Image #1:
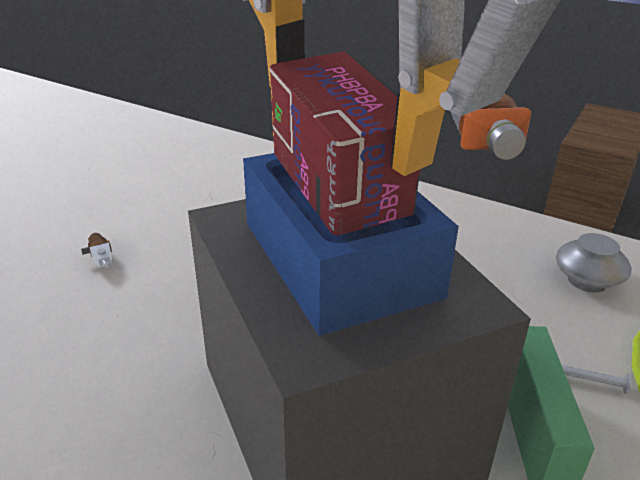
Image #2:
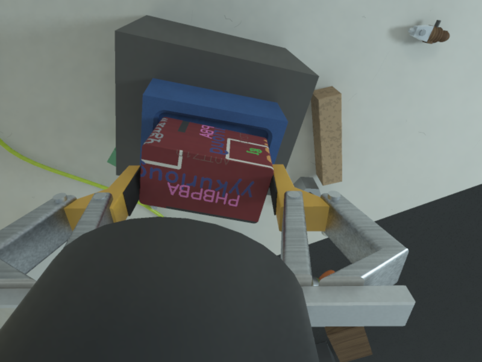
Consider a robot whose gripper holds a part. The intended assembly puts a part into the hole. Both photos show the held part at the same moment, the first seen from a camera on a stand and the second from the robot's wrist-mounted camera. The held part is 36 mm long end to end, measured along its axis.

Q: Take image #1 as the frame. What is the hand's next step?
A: Tilt the part's back end 6 degrees to the far side, pivoting on its leading end. Then slide it straight in.

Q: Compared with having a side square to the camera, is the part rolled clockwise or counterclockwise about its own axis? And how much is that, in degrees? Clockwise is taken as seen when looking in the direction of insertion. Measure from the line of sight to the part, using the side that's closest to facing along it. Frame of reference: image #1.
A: Counterclockwise, 26 degrees

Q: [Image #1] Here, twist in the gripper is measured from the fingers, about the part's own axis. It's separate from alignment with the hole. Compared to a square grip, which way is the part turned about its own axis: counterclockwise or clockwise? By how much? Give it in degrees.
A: Clockwise, 13 degrees
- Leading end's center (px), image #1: [339, 181]
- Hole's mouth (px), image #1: [341, 189]
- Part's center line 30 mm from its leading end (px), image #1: [342, 105]
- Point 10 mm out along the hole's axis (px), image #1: [342, 164]
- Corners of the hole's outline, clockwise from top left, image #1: [267, 163], [347, 148], [426, 219], [332, 242]
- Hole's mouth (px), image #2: [211, 151]
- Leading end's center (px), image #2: [211, 153]
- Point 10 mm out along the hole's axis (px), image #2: [211, 160]
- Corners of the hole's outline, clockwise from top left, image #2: [157, 112], [270, 132], [255, 184], [153, 170]
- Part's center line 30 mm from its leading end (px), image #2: [205, 180]
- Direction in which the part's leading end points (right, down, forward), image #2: [-0.01, -0.50, 0.86]
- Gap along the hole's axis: 3.5 mm
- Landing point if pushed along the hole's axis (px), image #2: [211, 150]
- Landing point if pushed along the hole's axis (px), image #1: [339, 189]

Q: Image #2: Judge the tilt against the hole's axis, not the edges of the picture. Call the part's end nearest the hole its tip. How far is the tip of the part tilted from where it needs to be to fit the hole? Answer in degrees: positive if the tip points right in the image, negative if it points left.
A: +5°

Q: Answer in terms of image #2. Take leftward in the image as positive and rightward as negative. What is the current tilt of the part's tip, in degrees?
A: -5°

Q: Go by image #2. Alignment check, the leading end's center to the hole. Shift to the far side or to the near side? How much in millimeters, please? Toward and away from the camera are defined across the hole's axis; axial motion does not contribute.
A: Far side, 0.6 mm

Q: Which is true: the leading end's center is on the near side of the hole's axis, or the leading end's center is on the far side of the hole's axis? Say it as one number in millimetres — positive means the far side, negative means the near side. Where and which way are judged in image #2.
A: -0.6
